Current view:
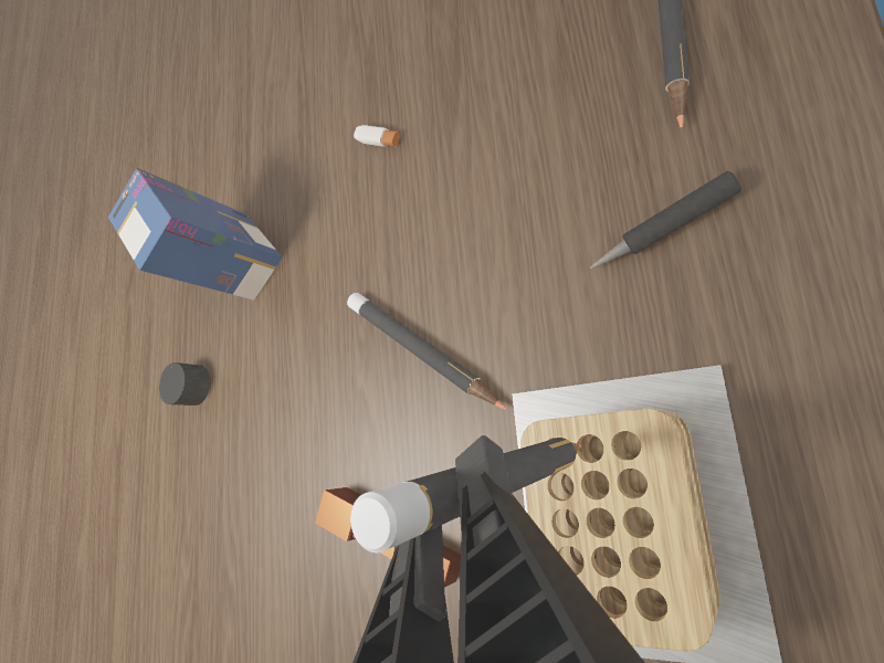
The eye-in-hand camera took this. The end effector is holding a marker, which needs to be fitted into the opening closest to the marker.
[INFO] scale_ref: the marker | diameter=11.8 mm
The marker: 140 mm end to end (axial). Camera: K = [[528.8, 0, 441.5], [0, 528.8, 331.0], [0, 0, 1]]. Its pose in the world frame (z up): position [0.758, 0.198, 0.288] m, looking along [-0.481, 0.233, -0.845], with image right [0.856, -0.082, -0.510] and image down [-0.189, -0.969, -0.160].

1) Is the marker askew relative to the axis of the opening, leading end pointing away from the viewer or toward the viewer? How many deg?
1 degree toward
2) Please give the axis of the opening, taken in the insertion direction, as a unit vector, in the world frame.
[0.00, 0.00, -1.00]
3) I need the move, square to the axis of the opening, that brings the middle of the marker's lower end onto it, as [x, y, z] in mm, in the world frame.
[0.7, -1.4, 0.0]
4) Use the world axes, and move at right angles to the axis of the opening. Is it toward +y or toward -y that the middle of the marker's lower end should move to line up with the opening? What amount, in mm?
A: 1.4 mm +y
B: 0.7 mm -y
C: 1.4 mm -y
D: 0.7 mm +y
C
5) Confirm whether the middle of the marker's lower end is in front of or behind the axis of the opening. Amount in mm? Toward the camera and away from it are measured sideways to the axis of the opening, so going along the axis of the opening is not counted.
0.7 mm behind
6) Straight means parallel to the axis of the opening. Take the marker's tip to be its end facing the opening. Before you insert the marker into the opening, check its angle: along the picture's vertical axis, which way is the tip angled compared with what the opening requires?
Up
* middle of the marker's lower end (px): [579, 445]
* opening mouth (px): [589, 448]
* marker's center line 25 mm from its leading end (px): [560, 453]
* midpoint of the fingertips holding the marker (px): [447, 481]
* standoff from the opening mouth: 12.2 mm
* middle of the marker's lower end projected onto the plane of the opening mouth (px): [587, 445]
